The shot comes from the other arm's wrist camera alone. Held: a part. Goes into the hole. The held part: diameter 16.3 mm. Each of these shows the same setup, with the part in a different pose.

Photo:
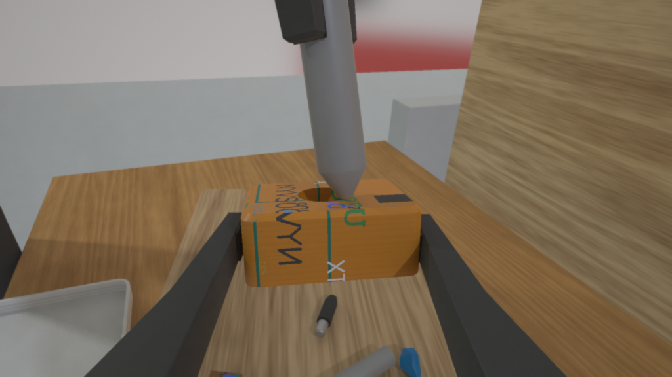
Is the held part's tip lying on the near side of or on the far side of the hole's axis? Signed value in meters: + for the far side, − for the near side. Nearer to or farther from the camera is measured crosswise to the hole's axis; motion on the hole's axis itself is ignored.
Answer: -0.0069
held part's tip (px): (345, 197)
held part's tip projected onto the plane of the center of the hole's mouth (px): (345, 199)
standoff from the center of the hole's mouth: 0.0007 m

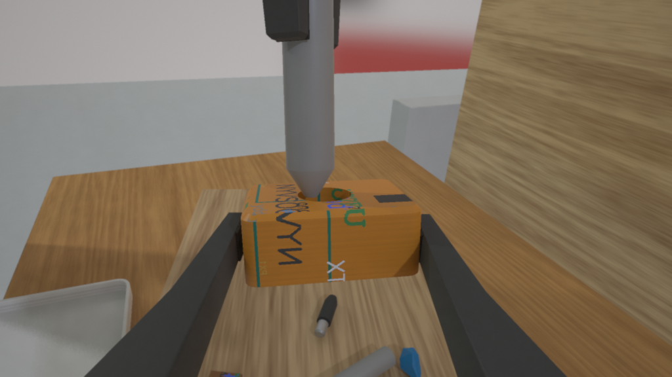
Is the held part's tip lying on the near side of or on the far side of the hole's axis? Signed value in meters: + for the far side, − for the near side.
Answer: -0.0034
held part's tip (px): (311, 196)
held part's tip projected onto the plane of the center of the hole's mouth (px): (311, 197)
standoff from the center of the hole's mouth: 0.0003 m

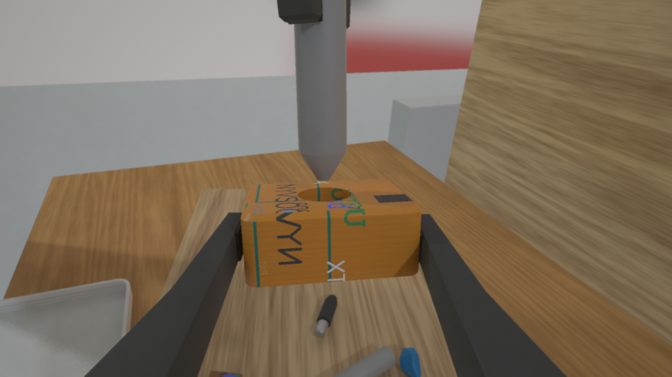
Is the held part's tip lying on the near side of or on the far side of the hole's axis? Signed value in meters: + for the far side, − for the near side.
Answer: -0.0007
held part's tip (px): (323, 179)
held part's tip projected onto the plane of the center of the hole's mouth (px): (323, 194)
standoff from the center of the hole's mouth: 0.0055 m

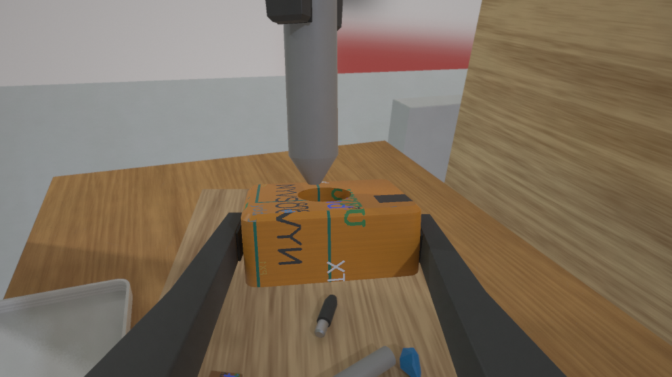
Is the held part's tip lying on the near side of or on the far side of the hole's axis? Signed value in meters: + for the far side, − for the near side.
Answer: -0.0042
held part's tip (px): (314, 183)
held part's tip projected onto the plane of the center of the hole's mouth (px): (314, 197)
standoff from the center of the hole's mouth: 0.0050 m

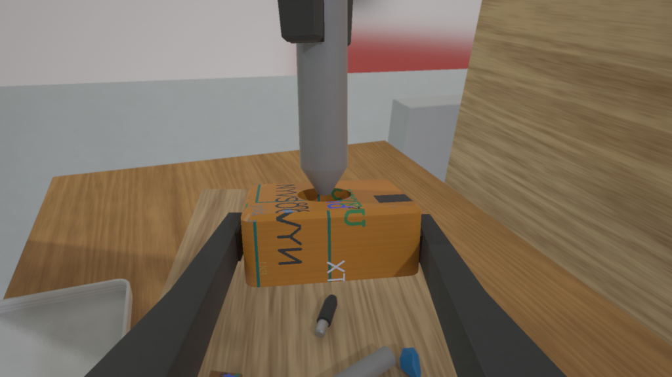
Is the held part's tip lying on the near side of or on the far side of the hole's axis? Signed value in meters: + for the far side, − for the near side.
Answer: 0.0000
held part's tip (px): (324, 193)
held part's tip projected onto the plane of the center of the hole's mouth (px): (324, 194)
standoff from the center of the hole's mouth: 0.0002 m

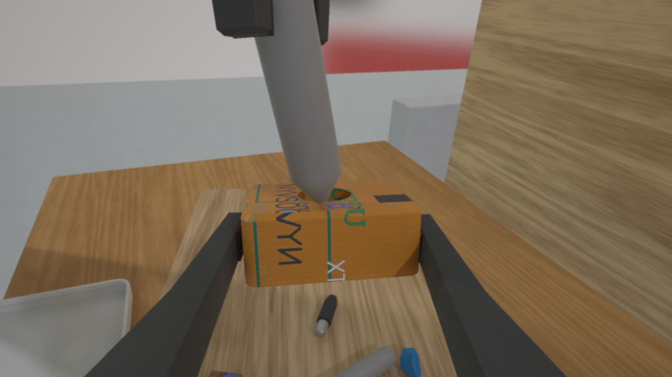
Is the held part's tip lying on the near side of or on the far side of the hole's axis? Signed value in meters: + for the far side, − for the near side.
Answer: -0.0109
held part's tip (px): (321, 199)
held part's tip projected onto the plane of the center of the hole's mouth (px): (321, 203)
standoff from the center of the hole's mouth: 0.0013 m

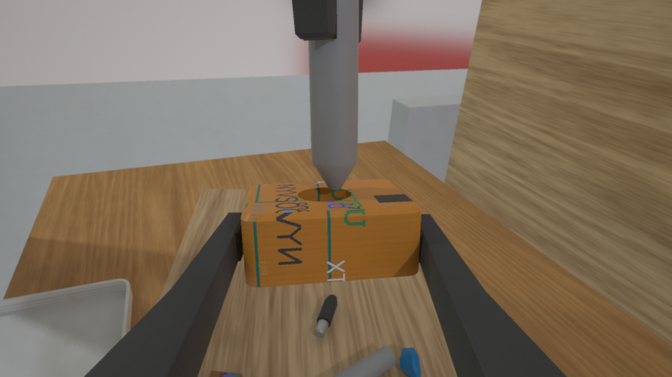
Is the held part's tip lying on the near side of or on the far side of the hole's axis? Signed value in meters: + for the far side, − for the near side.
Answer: 0.0032
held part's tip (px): (334, 188)
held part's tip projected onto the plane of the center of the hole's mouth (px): (334, 191)
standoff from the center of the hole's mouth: 0.0012 m

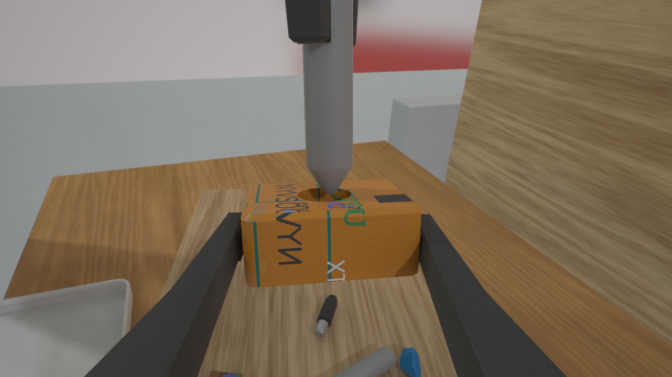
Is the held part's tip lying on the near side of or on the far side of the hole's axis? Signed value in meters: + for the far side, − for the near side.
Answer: 0.0019
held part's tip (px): (329, 192)
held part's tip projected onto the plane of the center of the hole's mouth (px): (329, 192)
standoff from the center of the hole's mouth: 0.0002 m
